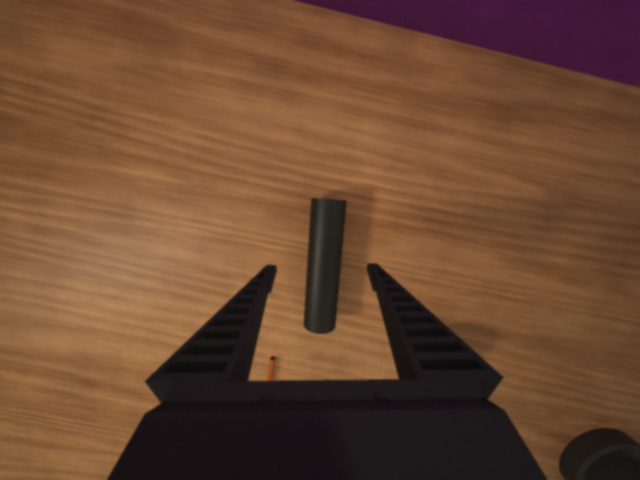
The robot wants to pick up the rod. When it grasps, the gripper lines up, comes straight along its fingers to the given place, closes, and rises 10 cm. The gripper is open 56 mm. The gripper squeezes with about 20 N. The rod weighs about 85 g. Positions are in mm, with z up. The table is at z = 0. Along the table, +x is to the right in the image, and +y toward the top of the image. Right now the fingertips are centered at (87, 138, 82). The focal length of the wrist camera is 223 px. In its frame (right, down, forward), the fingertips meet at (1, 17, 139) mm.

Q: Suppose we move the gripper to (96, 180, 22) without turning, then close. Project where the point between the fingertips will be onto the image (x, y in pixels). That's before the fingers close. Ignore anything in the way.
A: (332, 197)

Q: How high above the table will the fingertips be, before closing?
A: 22 mm

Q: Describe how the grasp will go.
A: It slips out as the fingers close.
